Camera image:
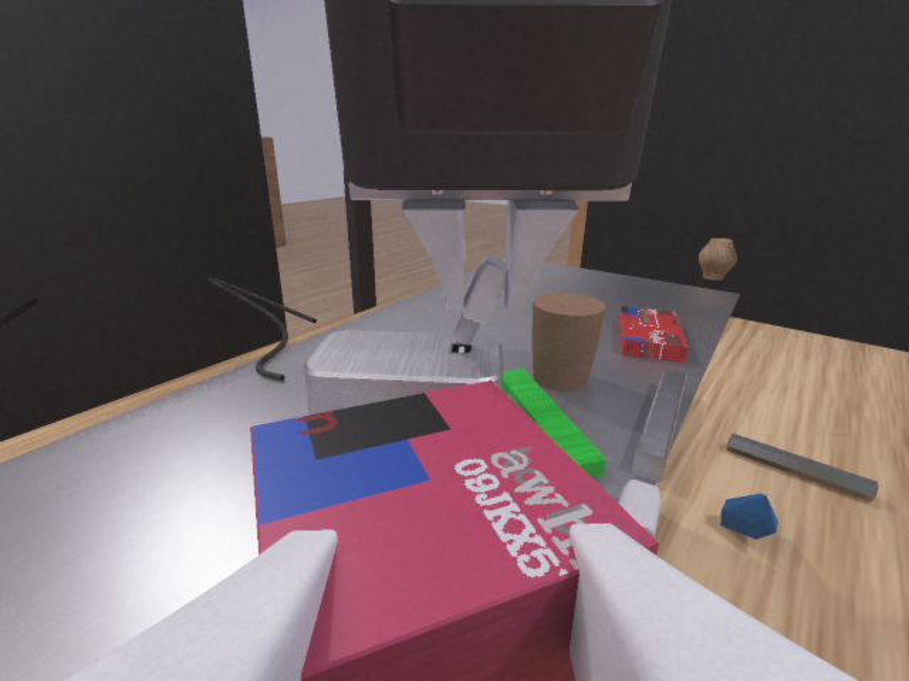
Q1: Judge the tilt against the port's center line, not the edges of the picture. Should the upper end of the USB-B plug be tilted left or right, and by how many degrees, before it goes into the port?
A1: Left, 21 degrees

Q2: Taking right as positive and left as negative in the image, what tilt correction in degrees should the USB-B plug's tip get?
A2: 21°

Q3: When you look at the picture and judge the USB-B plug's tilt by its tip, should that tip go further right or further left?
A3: The tip should go further right.

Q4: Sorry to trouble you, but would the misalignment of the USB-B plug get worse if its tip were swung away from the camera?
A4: Yes

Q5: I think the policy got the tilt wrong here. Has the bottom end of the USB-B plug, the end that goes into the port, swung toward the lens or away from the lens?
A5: away
